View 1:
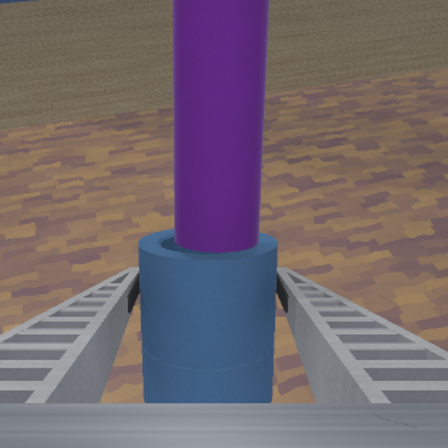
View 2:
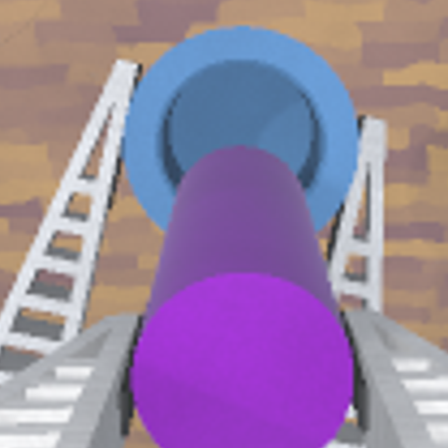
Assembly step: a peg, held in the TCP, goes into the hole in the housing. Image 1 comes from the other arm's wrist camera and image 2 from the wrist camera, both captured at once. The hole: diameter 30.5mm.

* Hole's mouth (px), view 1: (208, 240)
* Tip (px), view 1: (216, 239)
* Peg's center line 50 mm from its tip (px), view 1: (219, 58)
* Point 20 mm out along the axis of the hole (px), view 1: (208, 178)
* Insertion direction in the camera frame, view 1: [0.00, 0.97, 0.23]
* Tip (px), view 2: (240, 210)
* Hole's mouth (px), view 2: (241, 144)
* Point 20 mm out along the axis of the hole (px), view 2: (241, 155)
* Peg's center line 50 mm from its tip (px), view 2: (241, 276)
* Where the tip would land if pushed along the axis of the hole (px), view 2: (240, 208)
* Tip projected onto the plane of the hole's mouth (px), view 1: (216, 250)
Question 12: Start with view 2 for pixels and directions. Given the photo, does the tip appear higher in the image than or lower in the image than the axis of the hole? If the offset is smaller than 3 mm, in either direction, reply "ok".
Lower
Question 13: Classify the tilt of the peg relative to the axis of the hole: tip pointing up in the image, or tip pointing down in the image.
Up
